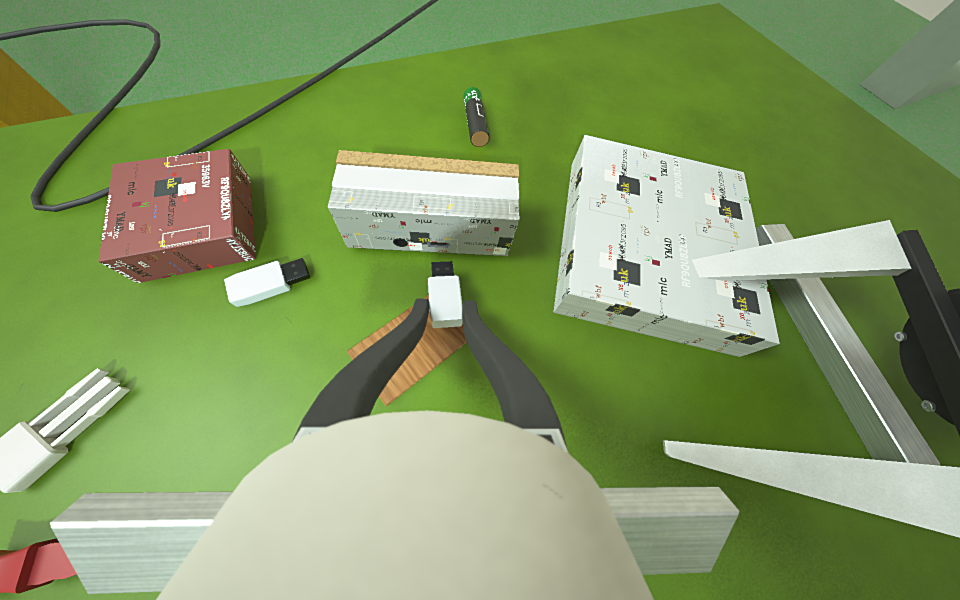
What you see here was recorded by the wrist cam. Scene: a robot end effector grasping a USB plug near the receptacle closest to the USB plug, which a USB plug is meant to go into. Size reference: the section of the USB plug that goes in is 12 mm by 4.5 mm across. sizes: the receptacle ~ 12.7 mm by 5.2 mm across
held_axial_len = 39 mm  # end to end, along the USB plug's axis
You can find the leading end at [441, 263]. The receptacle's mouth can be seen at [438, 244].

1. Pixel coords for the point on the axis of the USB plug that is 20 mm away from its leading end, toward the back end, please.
[444, 292]
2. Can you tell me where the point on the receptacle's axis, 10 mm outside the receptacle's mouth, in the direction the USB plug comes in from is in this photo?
[437, 259]
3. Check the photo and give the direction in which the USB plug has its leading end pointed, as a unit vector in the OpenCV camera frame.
[-0.14, -0.83, 0.54]
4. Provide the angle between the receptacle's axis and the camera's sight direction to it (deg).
55.3°
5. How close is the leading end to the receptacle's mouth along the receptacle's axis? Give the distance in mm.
13 mm
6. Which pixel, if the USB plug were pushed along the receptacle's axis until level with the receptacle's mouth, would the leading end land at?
[442, 245]
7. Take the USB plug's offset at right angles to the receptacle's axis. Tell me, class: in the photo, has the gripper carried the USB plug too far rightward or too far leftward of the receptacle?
It has carried it too far rightward.
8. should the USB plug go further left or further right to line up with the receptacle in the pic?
further left
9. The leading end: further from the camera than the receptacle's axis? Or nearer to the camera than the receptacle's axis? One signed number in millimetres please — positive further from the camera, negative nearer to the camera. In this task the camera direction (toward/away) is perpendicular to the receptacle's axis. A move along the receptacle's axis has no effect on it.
0
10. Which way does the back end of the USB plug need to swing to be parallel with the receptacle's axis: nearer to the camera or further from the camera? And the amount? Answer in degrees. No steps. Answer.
Further, 9.1°
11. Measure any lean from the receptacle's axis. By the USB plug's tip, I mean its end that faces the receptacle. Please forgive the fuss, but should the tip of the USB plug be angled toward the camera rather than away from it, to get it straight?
Yes
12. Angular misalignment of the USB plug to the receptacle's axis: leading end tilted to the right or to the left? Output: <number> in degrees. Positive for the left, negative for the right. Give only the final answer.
+6.6
